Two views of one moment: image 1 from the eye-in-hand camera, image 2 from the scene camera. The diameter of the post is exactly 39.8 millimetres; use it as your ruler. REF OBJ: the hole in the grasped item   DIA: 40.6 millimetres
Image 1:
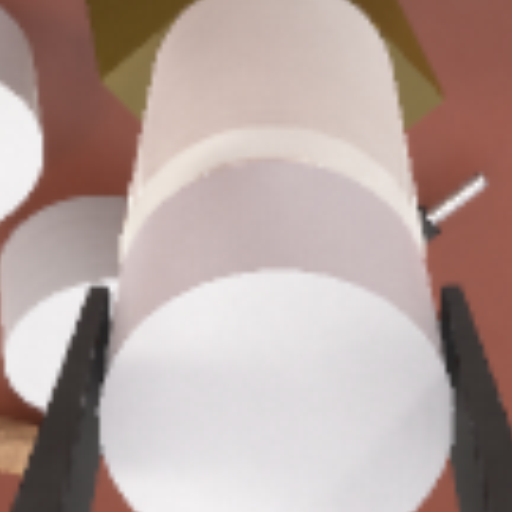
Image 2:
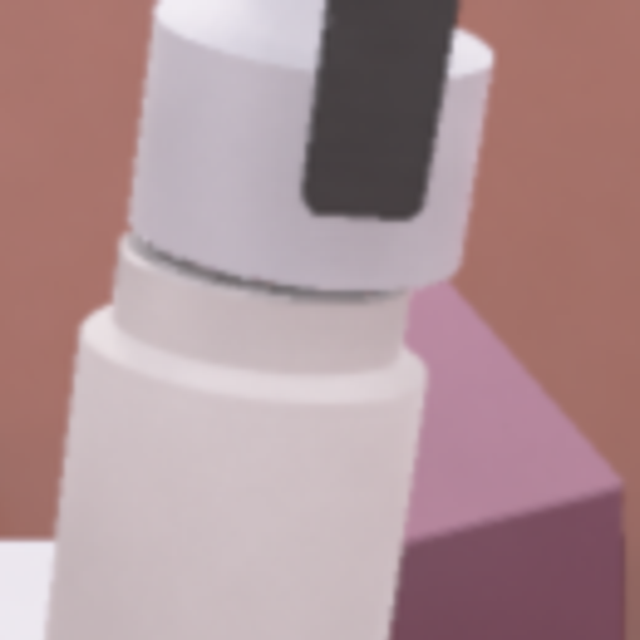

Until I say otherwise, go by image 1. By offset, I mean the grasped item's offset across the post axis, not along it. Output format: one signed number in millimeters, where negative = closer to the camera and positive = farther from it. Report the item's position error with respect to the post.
-3.5
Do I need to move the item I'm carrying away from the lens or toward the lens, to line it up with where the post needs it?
I need to move it away from the lens.
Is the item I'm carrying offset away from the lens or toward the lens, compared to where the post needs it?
It's offset toward the lens.
